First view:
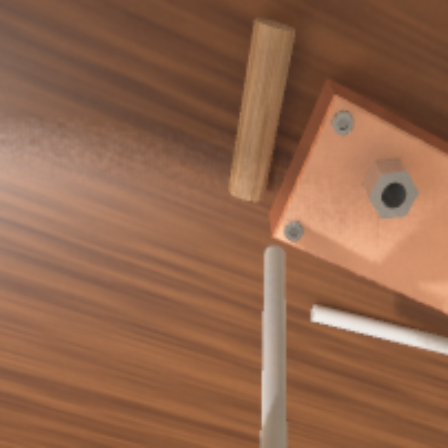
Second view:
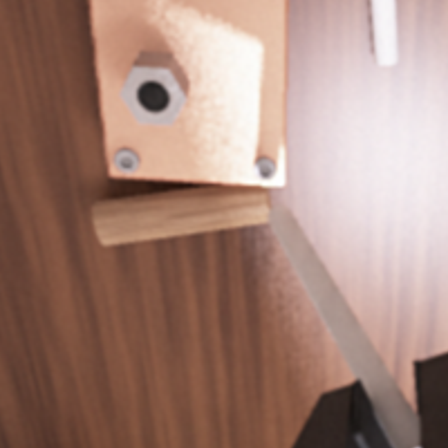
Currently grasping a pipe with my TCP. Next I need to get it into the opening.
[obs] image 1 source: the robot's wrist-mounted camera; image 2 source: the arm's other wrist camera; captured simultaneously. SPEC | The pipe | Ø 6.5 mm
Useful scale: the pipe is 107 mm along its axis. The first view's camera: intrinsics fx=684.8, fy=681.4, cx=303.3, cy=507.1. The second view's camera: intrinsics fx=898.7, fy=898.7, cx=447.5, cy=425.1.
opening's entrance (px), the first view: (394, 195)
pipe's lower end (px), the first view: (274, 254)
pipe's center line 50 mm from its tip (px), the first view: (274, 367)
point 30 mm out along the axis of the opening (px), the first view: (412, 233)
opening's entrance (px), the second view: (153, 97)
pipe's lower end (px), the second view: (279, 216)
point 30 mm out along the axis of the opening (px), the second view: (137, 143)
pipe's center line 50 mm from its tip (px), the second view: (331, 305)
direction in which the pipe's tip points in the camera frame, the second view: [-0.36, -0.56, 0.74]
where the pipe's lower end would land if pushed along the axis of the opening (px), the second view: (279, 209)
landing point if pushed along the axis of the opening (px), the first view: (274, 248)
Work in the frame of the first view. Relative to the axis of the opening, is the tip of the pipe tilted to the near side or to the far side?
near side
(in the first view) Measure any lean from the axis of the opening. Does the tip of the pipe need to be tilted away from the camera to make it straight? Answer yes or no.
yes
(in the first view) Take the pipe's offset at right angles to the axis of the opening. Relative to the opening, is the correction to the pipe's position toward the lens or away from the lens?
Toward the lens
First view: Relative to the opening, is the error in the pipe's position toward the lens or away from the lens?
Away from the lens
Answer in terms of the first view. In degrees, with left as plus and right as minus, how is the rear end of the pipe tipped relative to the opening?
+7°
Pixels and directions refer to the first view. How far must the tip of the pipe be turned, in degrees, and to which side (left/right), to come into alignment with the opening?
7 degrees, left
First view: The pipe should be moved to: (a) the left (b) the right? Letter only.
b
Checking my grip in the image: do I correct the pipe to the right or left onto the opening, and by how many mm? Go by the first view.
Right, 40.0 mm
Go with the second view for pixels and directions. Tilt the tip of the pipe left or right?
Right
